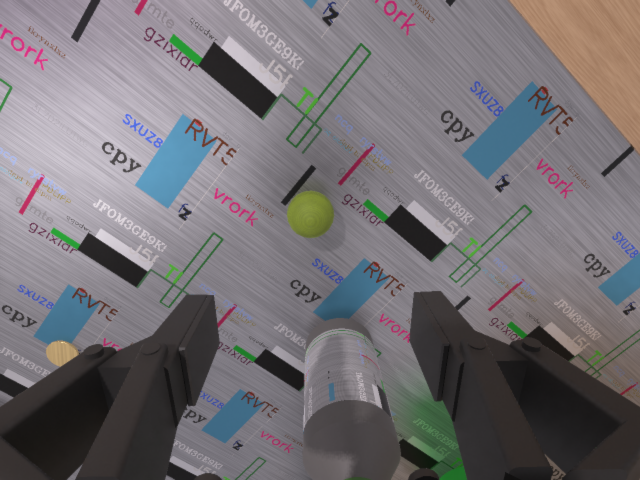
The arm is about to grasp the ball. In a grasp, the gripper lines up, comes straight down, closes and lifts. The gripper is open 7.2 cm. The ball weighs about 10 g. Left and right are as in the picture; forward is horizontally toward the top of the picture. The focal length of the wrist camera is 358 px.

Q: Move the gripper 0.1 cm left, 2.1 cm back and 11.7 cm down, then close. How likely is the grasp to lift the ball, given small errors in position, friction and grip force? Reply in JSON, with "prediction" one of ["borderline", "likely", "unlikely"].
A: {"prediction": "unlikely"}
